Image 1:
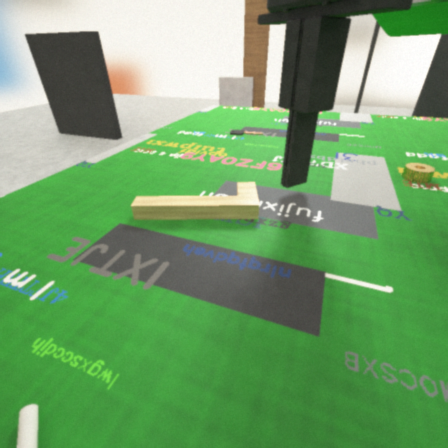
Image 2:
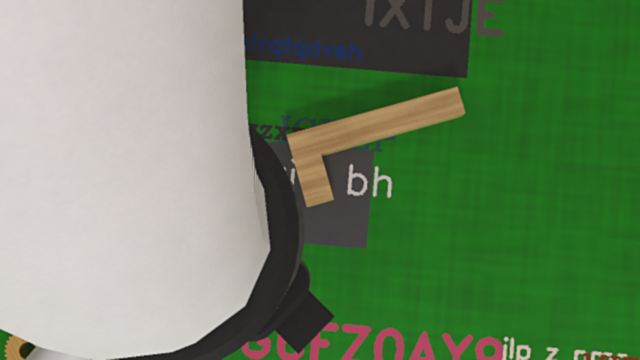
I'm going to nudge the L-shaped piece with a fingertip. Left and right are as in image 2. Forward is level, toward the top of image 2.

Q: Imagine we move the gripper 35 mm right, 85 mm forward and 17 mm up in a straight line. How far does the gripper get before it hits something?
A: All the way
